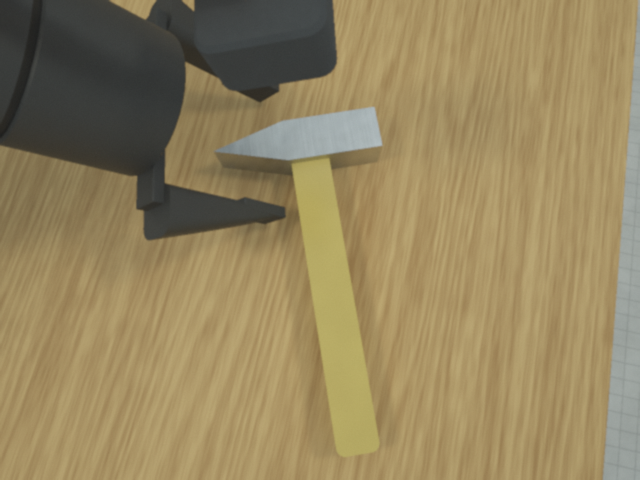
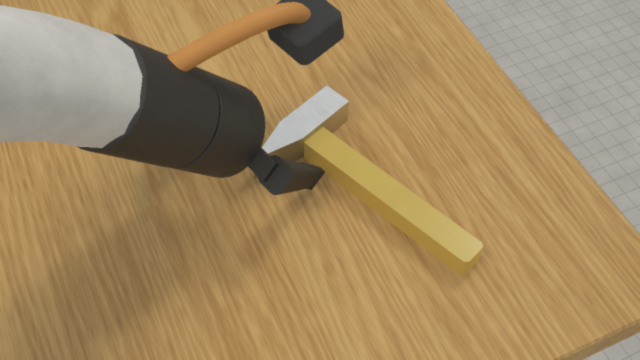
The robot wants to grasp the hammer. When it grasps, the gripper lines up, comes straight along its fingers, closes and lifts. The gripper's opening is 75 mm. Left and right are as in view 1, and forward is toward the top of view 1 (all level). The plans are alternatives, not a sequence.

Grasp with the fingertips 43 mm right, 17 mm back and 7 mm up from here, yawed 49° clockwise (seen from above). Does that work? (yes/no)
no

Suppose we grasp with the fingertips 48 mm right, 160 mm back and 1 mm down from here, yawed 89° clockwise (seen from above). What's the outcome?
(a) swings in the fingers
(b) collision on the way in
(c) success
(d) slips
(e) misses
a

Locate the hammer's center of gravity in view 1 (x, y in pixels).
(314, 159)

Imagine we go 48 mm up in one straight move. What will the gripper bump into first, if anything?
Nothing

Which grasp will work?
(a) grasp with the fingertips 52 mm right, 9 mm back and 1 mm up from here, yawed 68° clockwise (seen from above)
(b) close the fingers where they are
(b)

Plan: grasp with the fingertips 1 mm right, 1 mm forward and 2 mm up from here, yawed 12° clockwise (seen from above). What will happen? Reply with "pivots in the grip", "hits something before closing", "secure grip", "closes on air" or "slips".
secure grip

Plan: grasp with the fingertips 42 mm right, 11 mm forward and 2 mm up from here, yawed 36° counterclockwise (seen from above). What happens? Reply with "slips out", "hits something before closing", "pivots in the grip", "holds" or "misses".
pivots in the grip

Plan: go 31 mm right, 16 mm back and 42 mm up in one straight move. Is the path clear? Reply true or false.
true

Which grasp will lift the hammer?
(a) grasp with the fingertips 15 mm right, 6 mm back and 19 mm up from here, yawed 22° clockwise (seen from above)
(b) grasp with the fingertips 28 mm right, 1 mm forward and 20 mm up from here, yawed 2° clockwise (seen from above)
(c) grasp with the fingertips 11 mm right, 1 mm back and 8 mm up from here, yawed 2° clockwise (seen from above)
(c)

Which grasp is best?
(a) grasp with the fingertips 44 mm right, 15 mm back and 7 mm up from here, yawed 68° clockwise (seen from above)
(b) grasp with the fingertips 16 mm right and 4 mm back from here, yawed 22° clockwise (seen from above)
(b)
